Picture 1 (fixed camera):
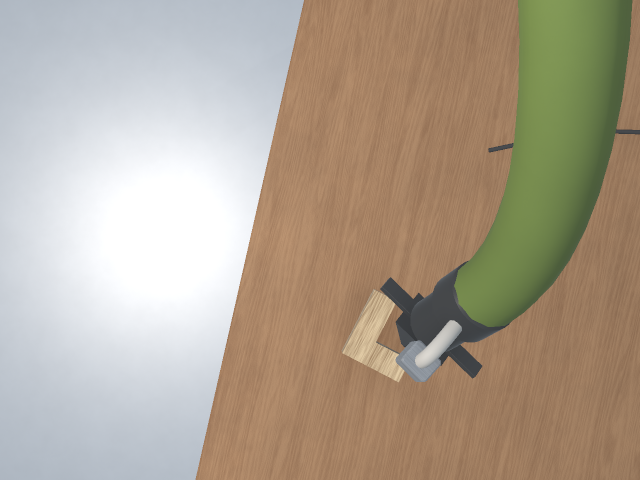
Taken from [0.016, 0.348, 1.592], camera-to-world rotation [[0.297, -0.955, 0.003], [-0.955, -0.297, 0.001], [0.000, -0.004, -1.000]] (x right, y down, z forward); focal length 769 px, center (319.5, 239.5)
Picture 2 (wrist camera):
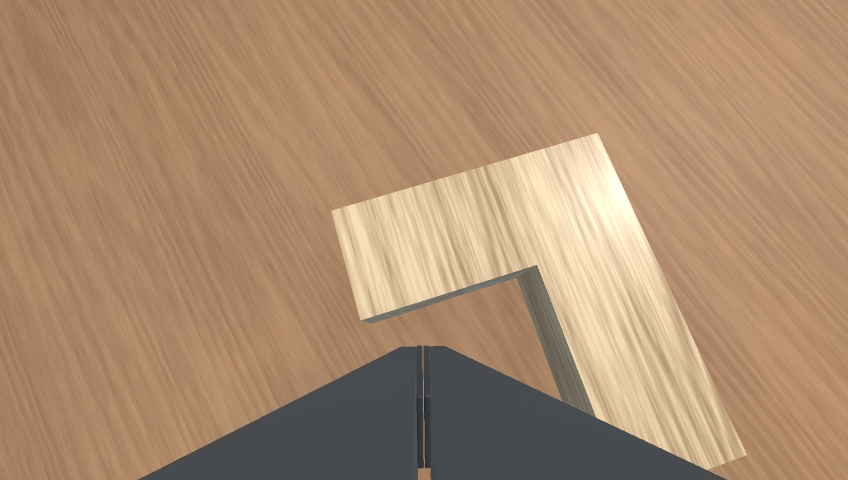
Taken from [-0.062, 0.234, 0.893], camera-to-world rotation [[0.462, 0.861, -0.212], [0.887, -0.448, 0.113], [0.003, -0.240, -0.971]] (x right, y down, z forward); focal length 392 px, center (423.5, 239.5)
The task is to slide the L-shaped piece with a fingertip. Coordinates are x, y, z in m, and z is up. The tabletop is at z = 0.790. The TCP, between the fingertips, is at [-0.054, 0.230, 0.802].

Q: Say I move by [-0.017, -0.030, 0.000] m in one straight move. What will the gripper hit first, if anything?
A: Nothing

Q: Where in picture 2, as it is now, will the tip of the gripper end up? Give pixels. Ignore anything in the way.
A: [269, 373]
